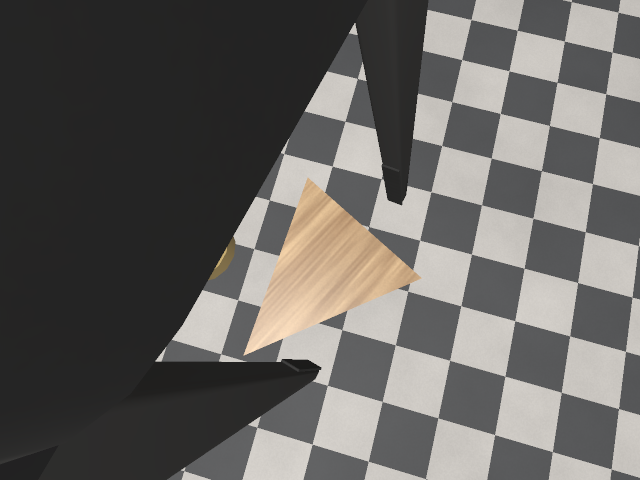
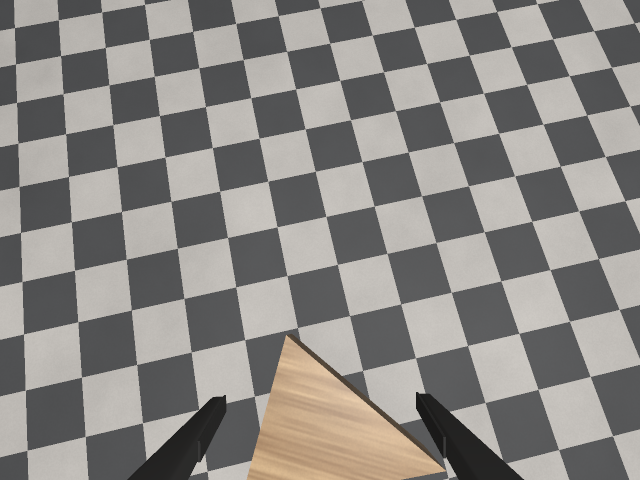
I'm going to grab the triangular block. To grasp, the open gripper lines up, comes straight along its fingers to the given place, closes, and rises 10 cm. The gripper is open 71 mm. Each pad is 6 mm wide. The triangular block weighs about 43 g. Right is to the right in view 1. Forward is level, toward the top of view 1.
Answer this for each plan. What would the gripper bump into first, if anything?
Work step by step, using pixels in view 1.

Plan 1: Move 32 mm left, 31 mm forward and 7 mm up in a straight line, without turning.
Path of the gripper's tip: (356, 280) to (273, 200)
Height above the table: 38 mm to 45 mm
Nothing is in the way.
Answer: Nothing
